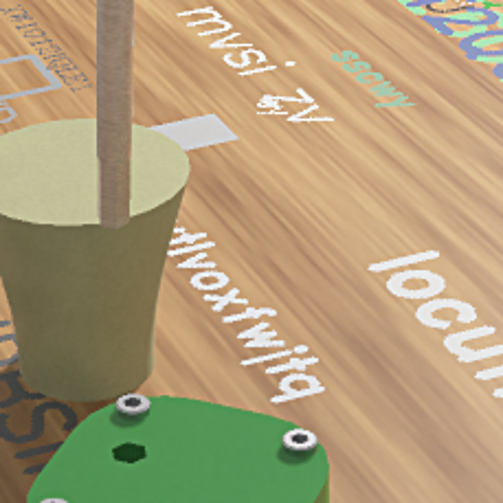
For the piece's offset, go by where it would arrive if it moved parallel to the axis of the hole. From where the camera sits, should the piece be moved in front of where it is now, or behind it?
behind
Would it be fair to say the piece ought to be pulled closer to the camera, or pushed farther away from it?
pushed
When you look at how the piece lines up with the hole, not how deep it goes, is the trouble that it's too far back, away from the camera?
No
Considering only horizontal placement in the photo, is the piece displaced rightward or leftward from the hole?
It's displaced leftward.
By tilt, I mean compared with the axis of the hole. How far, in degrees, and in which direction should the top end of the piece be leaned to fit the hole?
2.2° to the left
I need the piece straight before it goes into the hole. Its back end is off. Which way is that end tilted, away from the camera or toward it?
Toward the camera.
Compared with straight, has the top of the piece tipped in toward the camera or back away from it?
It has tipped 10.8 degrees in toward the camera.
